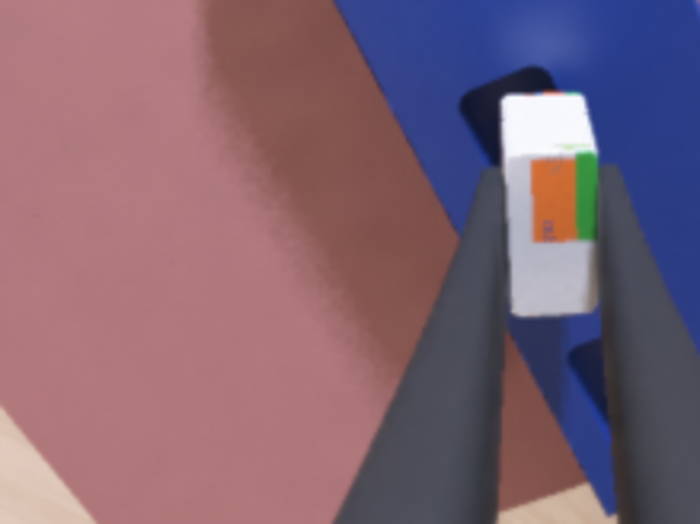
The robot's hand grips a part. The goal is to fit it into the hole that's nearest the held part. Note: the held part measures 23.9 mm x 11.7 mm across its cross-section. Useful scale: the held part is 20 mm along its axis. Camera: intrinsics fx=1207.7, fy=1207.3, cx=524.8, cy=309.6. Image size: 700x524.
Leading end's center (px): [544, 172]
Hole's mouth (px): [534, 157]
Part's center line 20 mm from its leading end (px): [552, 235]
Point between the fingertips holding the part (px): [551, 217]
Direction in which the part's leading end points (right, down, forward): [-0.04, -0.50, 0.86]
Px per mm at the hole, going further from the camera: 6.1
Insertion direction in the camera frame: [0.01, -0.52, 0.85]
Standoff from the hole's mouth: 6.9 mm
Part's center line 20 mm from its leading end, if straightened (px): [544, 237]
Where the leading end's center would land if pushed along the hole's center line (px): [543, 153]
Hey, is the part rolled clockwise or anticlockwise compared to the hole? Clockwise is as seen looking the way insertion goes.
Clockwise
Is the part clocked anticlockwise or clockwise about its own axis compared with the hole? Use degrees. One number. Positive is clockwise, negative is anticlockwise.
22
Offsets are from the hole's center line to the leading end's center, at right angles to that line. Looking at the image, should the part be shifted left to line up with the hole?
Yes
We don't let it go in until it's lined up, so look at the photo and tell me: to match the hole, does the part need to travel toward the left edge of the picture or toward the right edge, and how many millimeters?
Toward the left edge, 1.4 mm
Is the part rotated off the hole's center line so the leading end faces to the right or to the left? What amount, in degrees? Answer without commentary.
Left, 3°
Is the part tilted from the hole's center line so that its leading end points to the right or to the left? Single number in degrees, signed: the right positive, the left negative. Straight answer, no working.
-3
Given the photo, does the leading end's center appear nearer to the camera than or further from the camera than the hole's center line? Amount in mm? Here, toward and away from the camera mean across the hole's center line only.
Nearer, 0.6 mm
